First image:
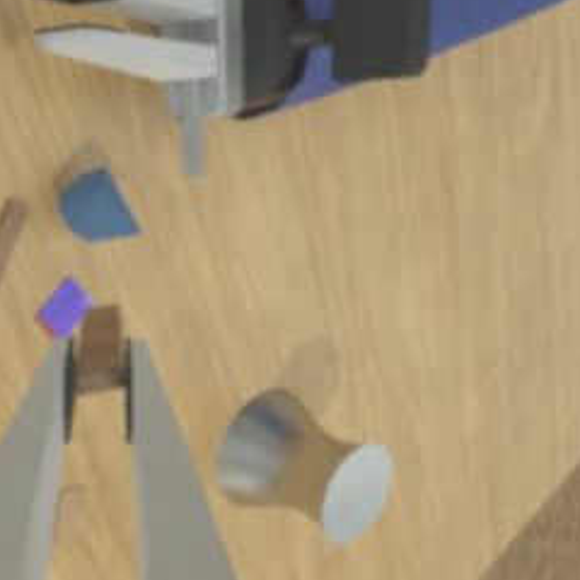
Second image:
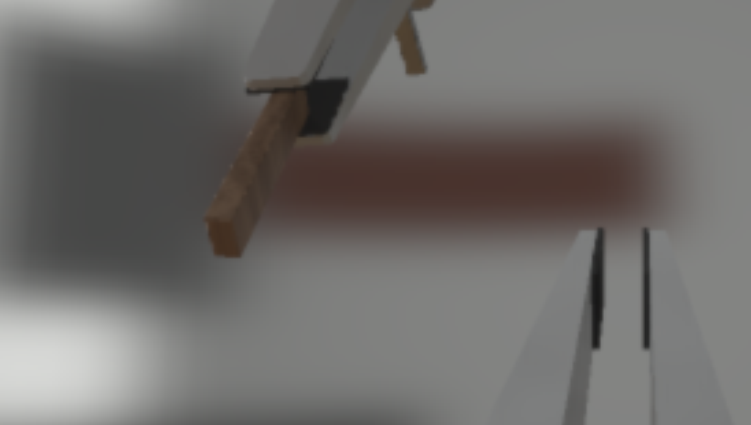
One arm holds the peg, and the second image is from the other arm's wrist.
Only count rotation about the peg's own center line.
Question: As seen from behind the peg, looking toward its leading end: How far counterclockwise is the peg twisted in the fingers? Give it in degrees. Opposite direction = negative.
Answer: +12

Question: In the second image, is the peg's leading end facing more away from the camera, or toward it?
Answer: toward

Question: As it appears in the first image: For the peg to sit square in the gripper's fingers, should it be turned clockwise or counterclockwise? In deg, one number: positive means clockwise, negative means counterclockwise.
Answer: +12
